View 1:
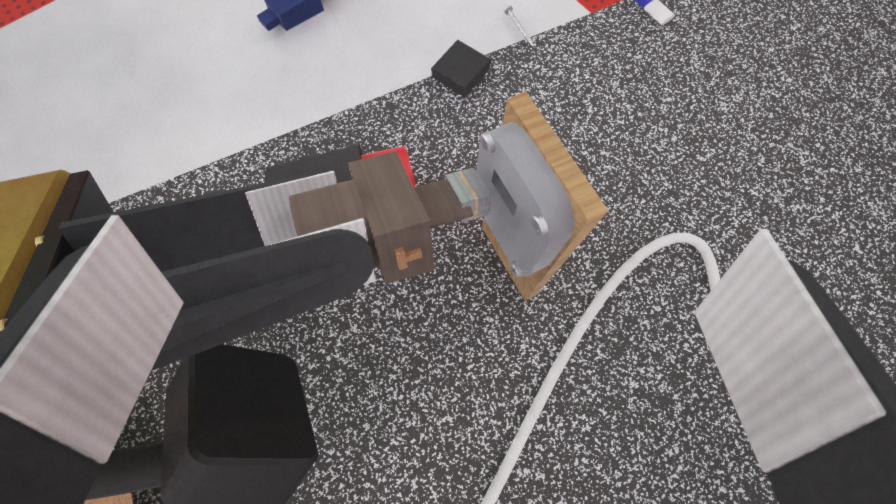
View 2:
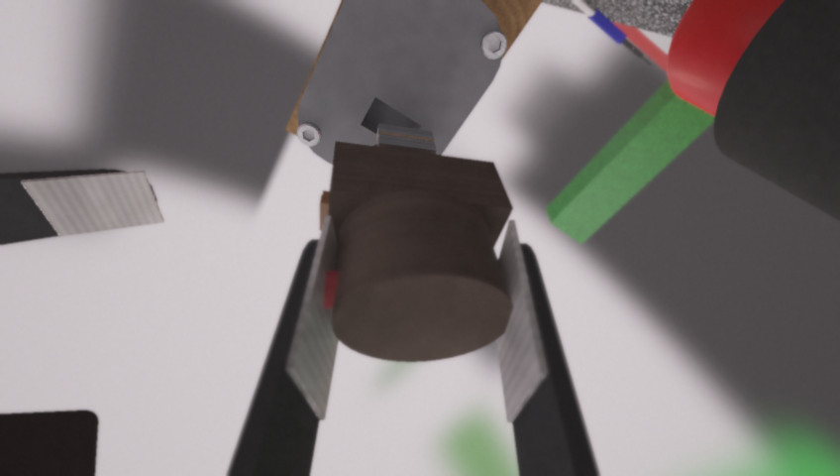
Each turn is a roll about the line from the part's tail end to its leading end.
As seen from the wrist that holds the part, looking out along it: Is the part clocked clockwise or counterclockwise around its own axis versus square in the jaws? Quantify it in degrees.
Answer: Clockwise, 11°
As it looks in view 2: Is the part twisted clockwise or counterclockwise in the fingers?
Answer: Clockwise
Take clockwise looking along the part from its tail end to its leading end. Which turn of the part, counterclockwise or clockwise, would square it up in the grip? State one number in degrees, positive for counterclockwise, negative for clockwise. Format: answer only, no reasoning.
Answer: 11
